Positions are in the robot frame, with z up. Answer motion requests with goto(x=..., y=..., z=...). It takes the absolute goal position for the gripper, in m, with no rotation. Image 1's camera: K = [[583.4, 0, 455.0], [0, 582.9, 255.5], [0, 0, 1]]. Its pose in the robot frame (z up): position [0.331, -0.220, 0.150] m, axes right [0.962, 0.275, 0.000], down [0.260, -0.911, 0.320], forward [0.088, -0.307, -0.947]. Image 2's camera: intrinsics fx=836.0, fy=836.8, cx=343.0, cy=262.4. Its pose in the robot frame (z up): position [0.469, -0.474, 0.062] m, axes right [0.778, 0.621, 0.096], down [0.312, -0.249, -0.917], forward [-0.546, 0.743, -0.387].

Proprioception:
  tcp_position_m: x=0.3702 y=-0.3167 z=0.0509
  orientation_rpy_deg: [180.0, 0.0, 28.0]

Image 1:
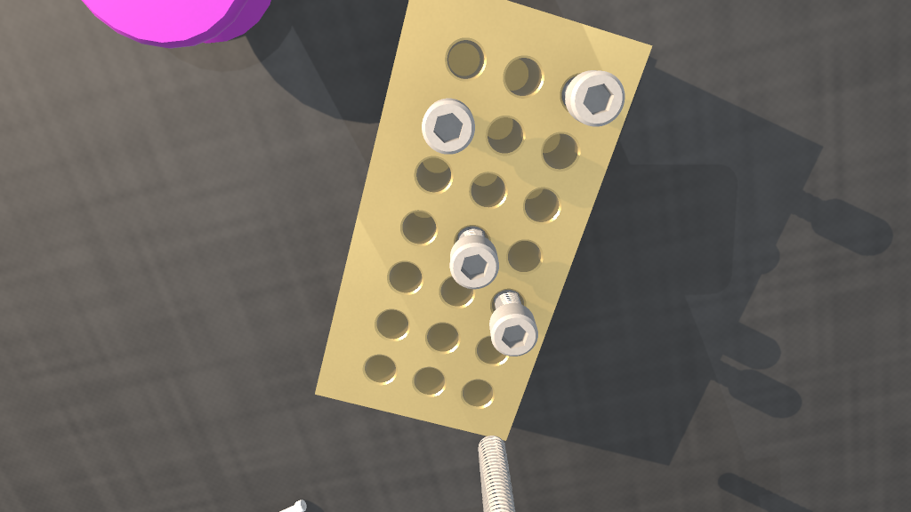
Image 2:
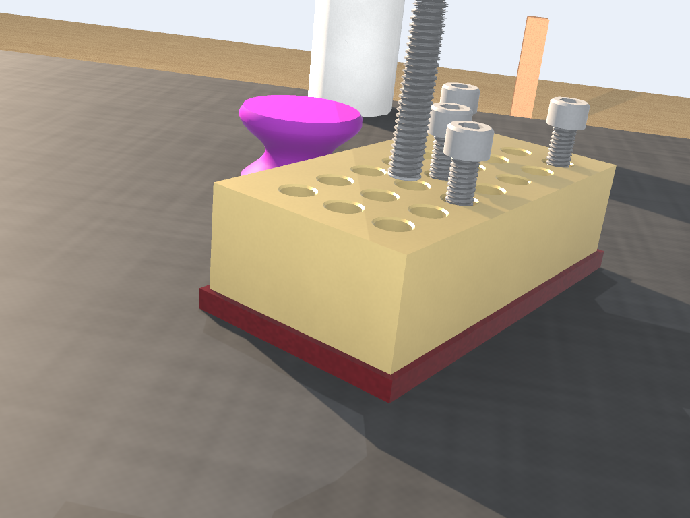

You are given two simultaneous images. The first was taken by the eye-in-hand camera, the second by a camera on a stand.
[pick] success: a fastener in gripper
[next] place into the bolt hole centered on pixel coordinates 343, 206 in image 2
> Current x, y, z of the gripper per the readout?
x=0.3702 y=-0.3167 z=0.0509
